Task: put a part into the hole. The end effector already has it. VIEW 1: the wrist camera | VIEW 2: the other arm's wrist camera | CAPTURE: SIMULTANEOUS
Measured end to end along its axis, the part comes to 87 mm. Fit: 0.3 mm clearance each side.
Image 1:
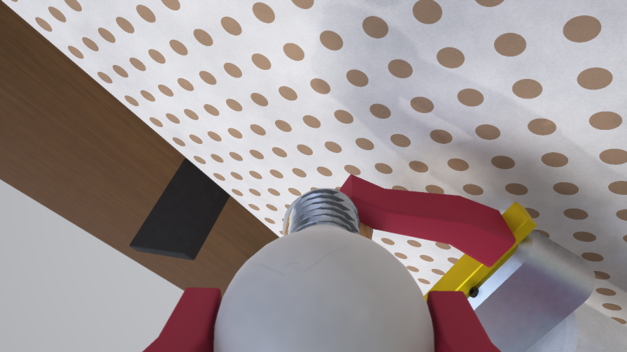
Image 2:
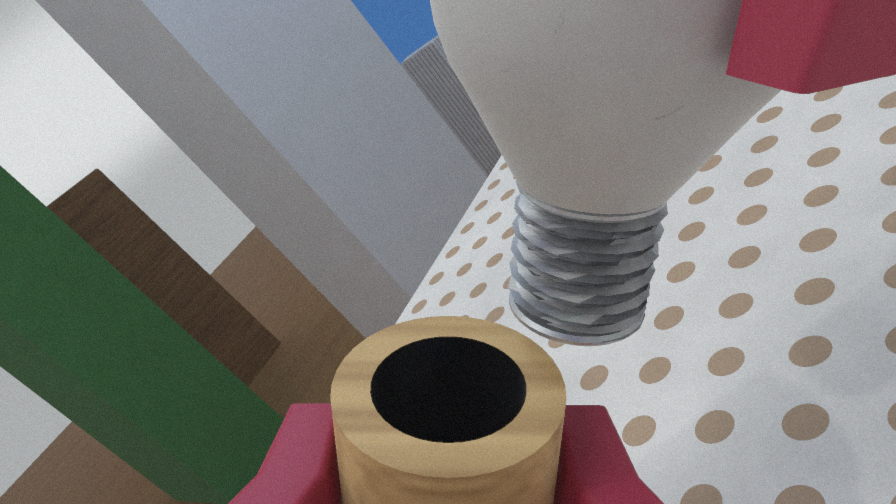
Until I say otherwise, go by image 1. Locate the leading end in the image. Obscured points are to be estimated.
[324, 216]

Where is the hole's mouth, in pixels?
[327, 268]

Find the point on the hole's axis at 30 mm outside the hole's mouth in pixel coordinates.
[328, 322]

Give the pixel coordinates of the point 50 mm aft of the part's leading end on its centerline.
[323, 311]

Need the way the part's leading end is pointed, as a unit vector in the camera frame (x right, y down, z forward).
[0.03, -0.45, 0.89]

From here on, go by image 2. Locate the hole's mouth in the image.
[448, 384]

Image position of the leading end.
[574, 307]

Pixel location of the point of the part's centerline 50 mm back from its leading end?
[613, 32]

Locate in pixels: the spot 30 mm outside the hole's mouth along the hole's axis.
[449, 228]

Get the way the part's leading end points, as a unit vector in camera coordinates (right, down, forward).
[-0.02, 0.87, 0.49]

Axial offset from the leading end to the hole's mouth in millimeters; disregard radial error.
5 mm

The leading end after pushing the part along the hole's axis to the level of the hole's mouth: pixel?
[572, 327]

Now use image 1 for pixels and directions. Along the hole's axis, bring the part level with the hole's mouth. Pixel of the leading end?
[324, 209]

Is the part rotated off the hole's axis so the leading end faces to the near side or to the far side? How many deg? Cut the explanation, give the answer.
far side, 1°

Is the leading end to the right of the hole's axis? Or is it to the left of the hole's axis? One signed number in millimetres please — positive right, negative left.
-1

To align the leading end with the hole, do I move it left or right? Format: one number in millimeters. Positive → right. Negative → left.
1

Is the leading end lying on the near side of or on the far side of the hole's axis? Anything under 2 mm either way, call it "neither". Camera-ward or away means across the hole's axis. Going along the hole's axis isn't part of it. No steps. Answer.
near side

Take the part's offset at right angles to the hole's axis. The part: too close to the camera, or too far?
Too close

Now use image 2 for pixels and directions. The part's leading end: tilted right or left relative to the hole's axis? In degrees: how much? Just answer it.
left, 1°
